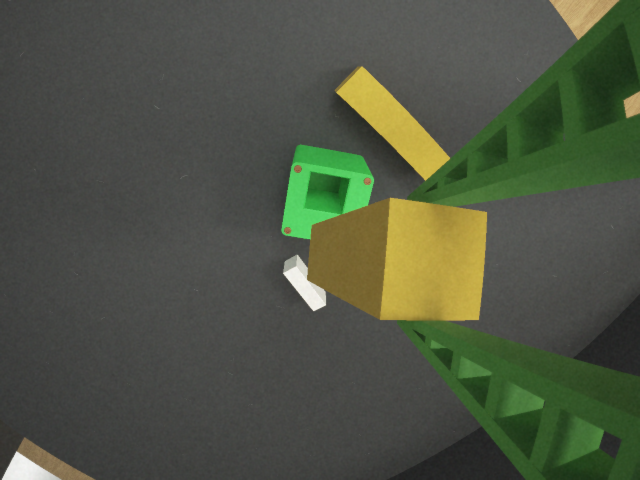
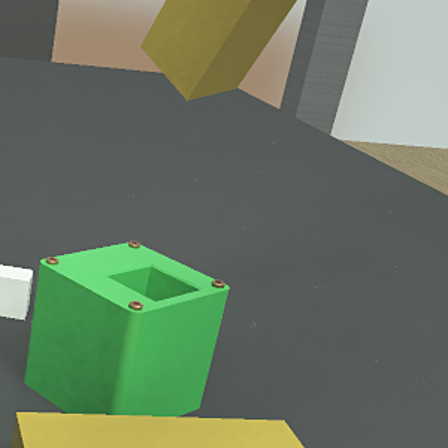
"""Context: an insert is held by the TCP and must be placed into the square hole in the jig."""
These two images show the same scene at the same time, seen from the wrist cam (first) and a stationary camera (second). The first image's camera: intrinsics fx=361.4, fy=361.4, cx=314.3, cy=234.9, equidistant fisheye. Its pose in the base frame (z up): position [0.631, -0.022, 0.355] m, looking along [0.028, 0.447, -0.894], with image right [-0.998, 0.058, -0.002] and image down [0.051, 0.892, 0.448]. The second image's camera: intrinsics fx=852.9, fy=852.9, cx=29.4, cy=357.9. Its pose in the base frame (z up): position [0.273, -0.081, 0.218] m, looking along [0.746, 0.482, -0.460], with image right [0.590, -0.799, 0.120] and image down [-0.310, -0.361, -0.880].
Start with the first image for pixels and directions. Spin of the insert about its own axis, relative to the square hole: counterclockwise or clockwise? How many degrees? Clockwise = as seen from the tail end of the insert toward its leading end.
2.5 deg counterclockwise
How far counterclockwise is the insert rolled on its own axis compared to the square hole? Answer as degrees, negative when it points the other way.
+2.5
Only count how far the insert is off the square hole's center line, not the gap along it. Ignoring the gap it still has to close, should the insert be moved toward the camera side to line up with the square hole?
Yes
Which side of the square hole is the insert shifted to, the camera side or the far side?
The far side, 2.4 mm.
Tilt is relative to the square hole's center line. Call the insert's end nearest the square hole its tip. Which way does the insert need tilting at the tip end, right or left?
Right
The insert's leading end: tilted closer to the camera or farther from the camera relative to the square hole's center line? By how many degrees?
27.4 deg farther
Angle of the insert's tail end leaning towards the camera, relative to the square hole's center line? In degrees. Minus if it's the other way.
+27.4
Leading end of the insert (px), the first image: (336, 254)
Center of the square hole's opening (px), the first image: (326, 194)
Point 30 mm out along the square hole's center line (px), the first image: (327, 207)
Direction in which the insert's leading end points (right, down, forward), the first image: [-0.18, 0.03, 0.98]
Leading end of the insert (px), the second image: (188, 68)
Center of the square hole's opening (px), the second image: (153, 281)
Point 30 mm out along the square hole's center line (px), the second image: (165, 222)
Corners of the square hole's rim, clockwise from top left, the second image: (105, 274), (151, 264), (201, 288), (155, 300)
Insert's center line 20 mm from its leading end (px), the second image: (212, 29)
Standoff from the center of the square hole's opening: 99.4 mm
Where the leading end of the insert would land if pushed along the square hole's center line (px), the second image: (146, 281)
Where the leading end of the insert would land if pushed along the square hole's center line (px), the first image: (330, 196)
